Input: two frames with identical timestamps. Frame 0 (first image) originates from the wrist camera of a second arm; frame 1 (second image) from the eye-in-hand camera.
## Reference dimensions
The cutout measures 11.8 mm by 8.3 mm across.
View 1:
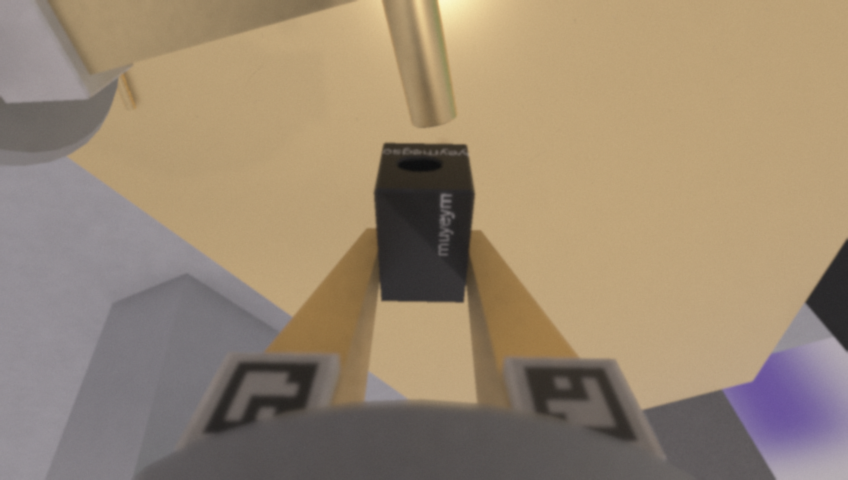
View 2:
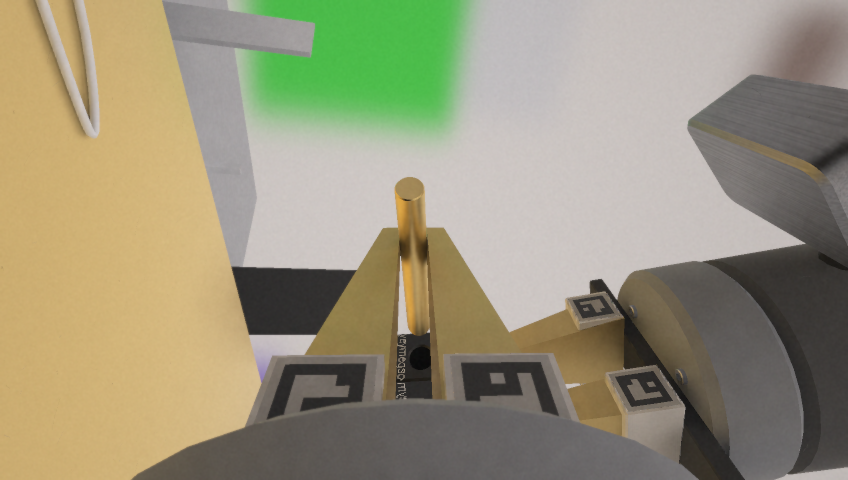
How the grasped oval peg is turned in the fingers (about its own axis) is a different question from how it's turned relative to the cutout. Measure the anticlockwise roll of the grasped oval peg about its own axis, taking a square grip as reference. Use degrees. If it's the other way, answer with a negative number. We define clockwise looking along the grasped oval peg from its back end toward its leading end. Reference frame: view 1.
+2
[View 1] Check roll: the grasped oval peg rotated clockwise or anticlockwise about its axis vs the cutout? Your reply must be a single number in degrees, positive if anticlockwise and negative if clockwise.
+2
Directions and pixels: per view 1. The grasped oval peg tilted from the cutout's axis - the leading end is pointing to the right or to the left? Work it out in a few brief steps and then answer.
Leading end at (434, 120)
20 mm back along its center line: (416, 33)
If it were straight, that would be at (437, 31)
The difference has a component of 20.4 px to the left
At about 4.61 px/mm, that's 20.4 / 4.61 = 4.4 mm
Its back end leans asin(4.4 / 20) = 13° that way, so its leading end points to the right
Final answer: right
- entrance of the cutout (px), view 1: (419, 163)
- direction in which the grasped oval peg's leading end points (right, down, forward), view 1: [0.21, 0.75, 0.62]
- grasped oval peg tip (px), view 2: (418, 323)
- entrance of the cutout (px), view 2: (420, 356)
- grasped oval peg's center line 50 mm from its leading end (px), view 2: (410, 204)
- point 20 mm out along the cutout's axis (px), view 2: (416, 310)
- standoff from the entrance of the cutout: 12.0 mm
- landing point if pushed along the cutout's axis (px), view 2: (421, 349)
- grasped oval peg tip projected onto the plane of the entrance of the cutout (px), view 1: (433, 164)
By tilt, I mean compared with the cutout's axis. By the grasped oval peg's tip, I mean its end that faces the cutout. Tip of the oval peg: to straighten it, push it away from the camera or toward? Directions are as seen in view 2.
Toward
